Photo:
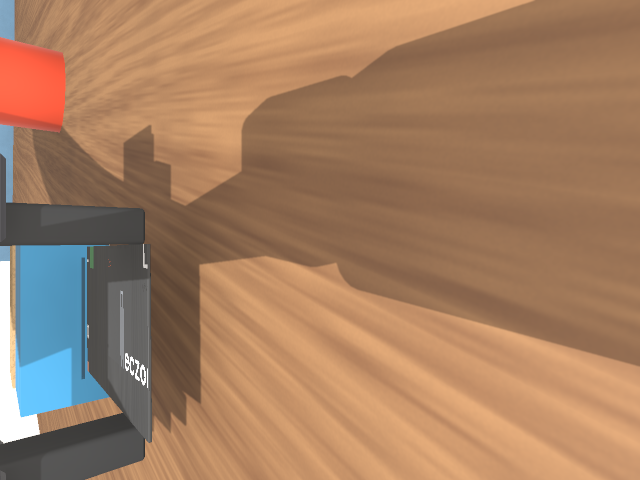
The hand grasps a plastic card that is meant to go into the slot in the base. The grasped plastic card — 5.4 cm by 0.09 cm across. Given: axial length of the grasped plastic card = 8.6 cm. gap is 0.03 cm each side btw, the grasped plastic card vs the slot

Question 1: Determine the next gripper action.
Move the plastic card 1.0 mm left and 5.2 mm down in the image. Then push it straight in.
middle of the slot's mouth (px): [83, 318]
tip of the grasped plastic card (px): [88, 308]
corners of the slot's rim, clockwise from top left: [81, 259], [84, 259], [84, 376], [81, 377]
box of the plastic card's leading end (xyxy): [86, 249, 89, 367]
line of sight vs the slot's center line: 13.3°
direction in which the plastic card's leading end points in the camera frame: [-0.64, 0.03, 0.77]

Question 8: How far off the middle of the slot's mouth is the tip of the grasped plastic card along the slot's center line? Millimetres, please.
Hard to tell when looking along the axis: probably 2 to 24 mm. A look from the side would settle it.
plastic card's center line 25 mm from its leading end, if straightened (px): [100, 316]
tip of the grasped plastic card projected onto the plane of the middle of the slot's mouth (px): [85, 306]
